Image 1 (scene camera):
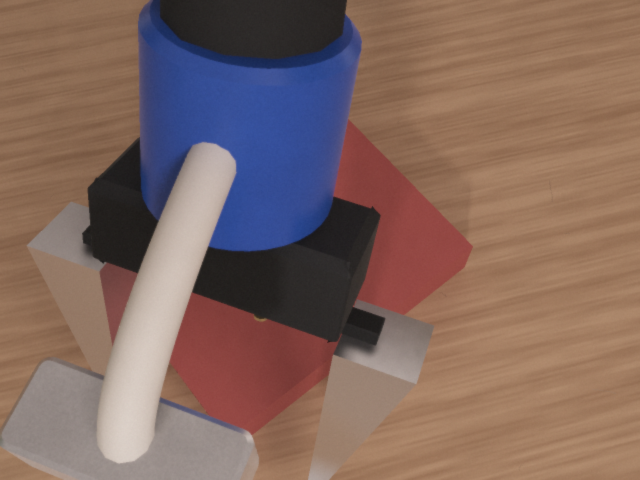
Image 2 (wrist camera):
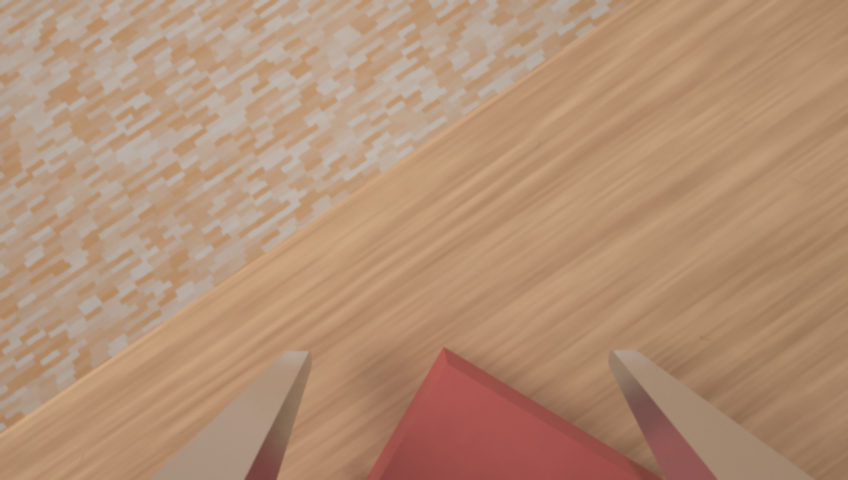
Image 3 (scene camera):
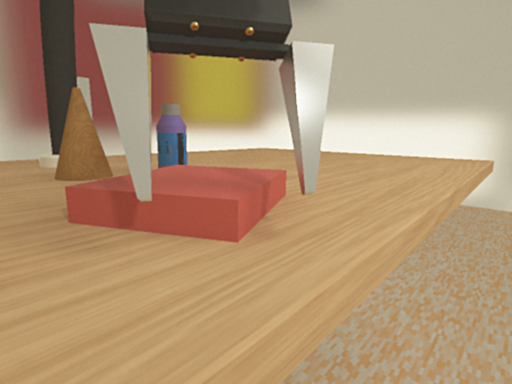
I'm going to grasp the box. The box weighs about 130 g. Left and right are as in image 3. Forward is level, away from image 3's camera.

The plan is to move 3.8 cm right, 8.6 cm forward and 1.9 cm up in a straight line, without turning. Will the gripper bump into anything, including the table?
No
